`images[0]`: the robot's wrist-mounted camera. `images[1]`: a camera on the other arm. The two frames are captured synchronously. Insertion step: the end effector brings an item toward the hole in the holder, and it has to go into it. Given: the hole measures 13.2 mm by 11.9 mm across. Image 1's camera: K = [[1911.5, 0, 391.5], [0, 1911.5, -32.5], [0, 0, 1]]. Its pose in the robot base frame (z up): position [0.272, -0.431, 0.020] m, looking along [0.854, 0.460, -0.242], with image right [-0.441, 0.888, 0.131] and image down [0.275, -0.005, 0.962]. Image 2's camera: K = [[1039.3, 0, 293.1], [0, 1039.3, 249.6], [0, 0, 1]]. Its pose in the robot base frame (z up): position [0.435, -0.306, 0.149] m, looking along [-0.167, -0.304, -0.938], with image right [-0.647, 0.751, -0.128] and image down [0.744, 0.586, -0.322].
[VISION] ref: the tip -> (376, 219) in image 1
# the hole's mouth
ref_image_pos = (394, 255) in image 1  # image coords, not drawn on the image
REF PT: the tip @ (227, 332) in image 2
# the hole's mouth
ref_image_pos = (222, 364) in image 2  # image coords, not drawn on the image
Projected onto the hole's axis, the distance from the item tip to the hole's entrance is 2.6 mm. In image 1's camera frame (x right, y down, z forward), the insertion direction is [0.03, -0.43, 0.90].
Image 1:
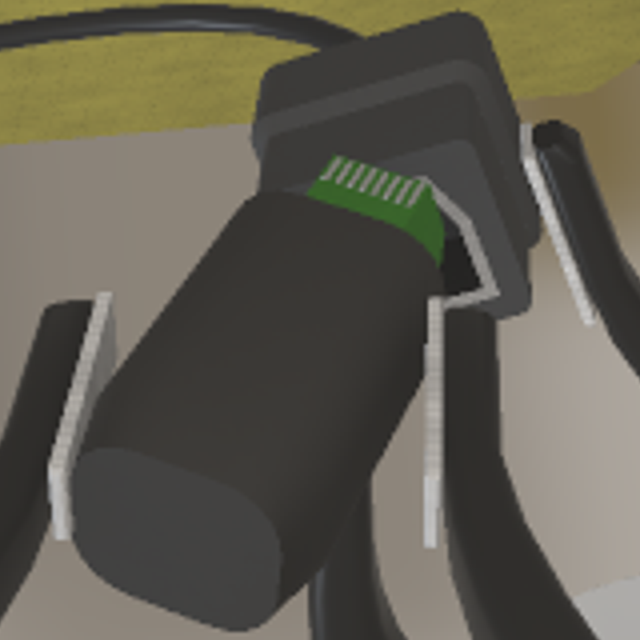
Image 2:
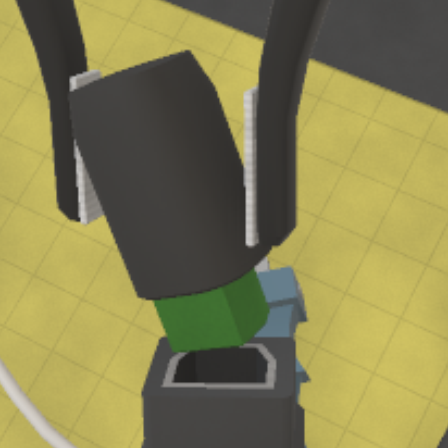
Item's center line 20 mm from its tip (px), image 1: (288, 358)
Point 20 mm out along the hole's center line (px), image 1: (388, 392)
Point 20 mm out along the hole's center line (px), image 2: (219, 235)
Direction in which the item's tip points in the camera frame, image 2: [0.32, 0.91, 0.27]
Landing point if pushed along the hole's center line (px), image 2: (228, 347)
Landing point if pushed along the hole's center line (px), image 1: (377, 204)
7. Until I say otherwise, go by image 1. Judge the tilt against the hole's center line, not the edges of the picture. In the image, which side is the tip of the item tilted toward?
Right
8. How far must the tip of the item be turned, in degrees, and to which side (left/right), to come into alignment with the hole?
19 degrees, left
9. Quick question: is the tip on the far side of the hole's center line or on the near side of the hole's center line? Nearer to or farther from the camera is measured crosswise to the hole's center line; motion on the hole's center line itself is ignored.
Near side
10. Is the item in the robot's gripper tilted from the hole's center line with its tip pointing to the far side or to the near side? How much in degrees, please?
Near side, 4°
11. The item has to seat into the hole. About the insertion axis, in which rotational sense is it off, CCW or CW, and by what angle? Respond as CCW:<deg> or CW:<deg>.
CW:26
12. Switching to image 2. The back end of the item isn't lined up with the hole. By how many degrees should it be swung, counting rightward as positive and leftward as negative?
+18°
